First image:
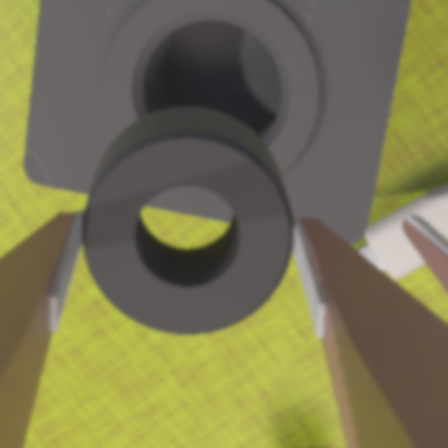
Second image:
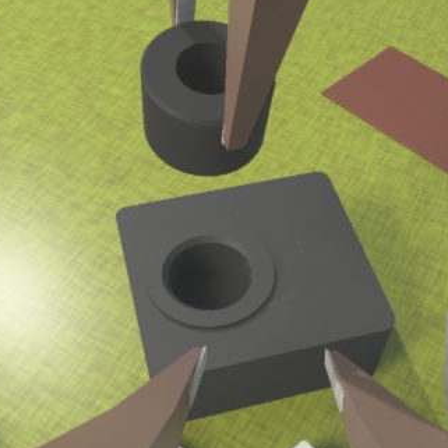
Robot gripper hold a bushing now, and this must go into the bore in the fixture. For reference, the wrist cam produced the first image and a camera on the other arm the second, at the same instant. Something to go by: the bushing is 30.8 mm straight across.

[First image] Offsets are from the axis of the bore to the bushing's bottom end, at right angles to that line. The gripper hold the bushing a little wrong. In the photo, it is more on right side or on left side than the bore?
Right side
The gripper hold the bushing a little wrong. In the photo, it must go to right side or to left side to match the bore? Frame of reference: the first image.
Left side
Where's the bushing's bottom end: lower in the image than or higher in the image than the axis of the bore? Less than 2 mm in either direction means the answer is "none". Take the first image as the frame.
lower
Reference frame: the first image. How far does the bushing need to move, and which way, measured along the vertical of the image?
3 mm toward the top
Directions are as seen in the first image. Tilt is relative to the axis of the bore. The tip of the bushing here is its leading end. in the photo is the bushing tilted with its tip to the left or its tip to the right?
left
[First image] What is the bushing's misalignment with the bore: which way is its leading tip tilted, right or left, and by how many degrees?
Left, 11 degrees
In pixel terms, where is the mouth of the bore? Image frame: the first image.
[209, 92]
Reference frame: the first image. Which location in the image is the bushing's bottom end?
[187, 202]
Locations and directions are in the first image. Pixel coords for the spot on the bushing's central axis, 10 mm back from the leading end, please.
[187, 219]
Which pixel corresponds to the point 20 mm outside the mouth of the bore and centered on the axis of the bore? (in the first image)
[191, 111]
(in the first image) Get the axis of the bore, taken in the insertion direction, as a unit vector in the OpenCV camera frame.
[0.24, -0.26, 0.94]
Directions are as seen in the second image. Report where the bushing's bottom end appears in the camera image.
[204, 125]
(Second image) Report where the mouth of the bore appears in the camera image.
[209, 271]
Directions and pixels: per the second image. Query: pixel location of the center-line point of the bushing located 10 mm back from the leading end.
[206, 97]
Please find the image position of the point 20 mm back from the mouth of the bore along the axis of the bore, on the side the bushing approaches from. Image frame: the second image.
[207, 235]
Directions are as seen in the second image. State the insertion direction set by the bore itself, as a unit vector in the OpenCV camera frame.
[-0.01, 0.53, 0.85]
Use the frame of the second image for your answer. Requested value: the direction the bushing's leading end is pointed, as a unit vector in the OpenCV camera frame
[-0.10, 0.37, 0.92]
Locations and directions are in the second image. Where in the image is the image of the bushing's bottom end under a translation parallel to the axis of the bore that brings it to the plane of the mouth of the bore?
[212, 295]
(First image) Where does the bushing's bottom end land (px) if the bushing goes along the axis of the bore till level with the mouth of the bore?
[256, 107]
